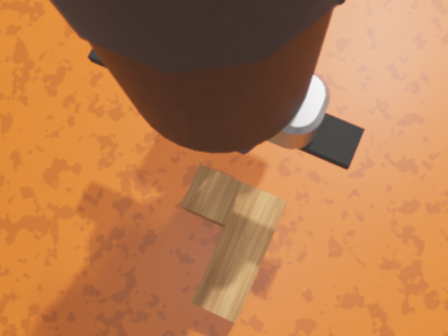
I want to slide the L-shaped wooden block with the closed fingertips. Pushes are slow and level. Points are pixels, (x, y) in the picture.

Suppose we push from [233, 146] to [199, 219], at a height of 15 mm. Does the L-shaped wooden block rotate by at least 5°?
Yes.
